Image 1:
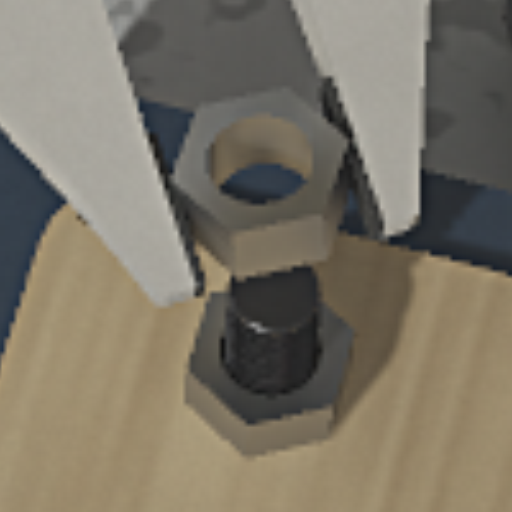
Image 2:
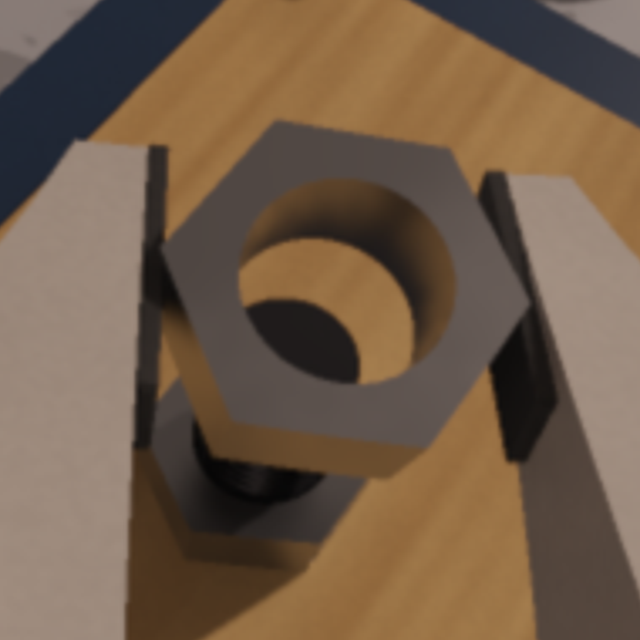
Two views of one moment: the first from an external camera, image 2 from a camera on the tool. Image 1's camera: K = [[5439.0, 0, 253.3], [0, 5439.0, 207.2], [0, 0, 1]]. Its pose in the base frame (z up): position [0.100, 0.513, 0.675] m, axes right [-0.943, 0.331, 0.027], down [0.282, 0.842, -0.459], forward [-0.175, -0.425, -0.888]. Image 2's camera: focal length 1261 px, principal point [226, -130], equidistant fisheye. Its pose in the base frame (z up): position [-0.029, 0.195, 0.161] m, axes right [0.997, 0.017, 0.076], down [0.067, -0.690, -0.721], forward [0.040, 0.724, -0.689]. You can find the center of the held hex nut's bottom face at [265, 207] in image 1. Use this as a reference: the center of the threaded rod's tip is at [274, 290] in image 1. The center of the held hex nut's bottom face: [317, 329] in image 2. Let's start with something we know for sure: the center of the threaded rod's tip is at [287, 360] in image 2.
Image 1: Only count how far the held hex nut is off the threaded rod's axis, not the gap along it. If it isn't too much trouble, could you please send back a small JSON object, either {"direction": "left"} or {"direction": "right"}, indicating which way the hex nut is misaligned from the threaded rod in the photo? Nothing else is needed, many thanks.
{"direction": "left"}
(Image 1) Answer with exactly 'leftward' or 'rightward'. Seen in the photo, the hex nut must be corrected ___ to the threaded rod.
rightward
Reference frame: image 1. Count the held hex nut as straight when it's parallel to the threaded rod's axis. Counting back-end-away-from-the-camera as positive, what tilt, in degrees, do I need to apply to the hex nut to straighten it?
-6.5 degrees
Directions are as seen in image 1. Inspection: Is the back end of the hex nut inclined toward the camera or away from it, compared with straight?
The back end is inclined 6.5° away from the camera.
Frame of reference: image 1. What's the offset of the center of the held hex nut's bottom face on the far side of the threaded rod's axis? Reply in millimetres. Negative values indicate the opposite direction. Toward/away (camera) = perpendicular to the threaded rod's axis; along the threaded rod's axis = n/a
+4
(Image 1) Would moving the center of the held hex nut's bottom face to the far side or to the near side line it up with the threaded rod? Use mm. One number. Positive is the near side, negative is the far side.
+4
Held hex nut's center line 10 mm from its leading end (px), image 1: [260, 160]
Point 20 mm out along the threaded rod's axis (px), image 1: [279, 216]
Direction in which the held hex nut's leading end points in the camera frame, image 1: [0.06, 0.56, 0.83]
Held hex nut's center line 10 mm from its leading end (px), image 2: [348, 279]
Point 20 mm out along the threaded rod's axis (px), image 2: [323, 234]
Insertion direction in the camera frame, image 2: [-0.08, 0.72, 0.69]
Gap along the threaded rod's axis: 15 mm
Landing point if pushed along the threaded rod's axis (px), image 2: [290, 411]
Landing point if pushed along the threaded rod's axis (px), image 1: [261, 261]
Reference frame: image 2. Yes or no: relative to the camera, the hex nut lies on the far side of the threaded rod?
No
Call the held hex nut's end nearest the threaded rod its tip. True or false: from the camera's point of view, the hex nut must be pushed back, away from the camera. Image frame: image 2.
True
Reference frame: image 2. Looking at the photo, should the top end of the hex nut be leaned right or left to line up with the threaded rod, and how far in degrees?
Left, 4.6°
